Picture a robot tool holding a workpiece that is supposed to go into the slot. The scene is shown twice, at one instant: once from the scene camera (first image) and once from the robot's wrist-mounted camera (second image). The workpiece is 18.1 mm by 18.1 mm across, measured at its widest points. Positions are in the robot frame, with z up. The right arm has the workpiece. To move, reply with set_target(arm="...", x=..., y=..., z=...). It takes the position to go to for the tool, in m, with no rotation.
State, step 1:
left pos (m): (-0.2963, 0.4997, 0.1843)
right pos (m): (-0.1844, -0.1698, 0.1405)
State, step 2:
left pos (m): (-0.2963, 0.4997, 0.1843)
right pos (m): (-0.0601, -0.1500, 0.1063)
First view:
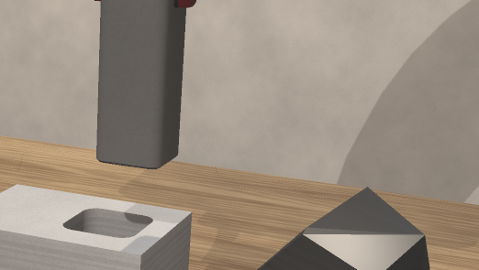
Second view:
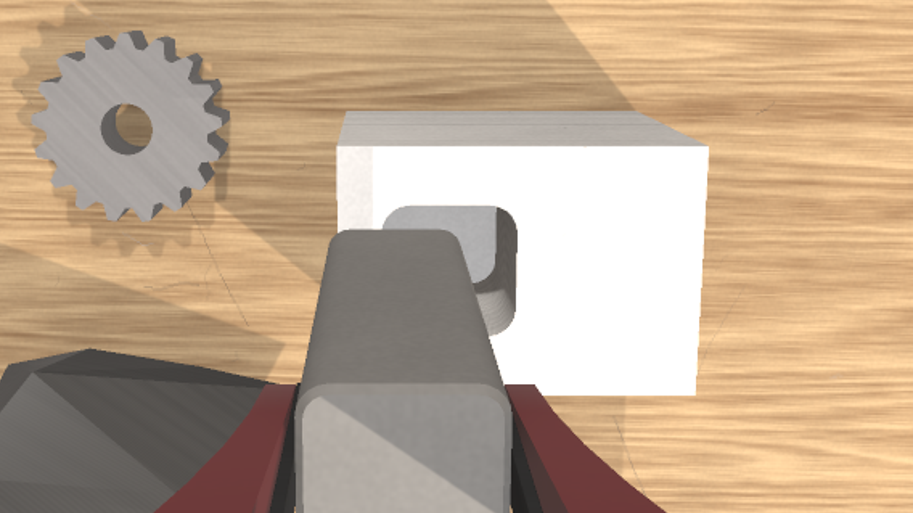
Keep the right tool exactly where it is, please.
set_target(arm="right", x=-0.0601, y=-0.1500, z=0.1063)

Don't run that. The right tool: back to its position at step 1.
set_target(arm="right", x=-0.1844, y=-0.1698, z=0.1405)
